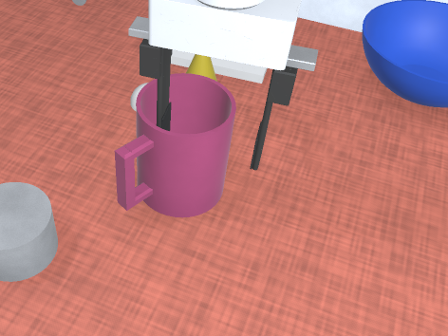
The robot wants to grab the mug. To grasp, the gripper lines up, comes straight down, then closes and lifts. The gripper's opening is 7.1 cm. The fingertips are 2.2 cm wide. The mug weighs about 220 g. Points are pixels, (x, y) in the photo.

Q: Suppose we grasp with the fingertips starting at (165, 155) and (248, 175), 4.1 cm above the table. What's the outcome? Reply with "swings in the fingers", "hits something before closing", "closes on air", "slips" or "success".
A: success
